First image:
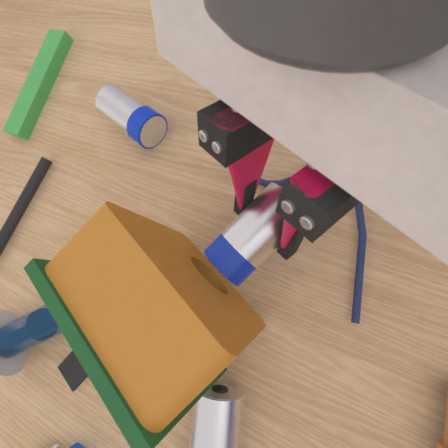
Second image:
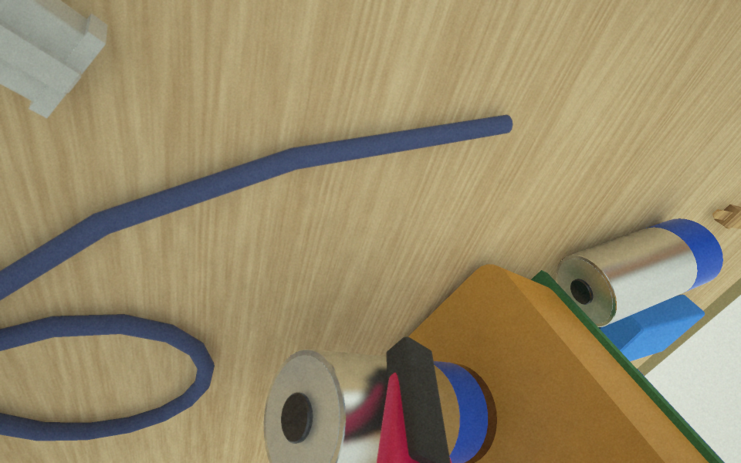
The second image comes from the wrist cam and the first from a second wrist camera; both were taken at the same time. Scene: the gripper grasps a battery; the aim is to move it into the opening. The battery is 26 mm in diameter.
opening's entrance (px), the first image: (209, 275)
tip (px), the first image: (221, 268)
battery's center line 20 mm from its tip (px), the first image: (248, 241)
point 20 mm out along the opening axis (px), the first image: (236, 248)
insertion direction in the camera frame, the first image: [-0.70, 0.72, 0.06]
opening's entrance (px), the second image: (453, 412)
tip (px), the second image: (446, 411)
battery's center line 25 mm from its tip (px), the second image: (385, 413)
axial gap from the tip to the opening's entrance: 7.1 mm
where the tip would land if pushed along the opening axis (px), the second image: (460, 410)
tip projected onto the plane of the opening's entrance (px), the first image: (211, 277)
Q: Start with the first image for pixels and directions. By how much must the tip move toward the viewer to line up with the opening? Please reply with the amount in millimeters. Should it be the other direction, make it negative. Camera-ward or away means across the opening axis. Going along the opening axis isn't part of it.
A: -1.3
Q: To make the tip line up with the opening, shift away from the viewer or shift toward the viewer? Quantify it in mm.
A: 1.3 mm away
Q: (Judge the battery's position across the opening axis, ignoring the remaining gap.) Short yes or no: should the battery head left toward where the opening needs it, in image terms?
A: Yes
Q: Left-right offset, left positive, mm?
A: -1.9 mm
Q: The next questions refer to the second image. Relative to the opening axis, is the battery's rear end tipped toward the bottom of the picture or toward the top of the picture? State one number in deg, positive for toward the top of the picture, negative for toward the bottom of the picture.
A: 0
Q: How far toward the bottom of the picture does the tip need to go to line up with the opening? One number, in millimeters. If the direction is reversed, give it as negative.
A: 0.3
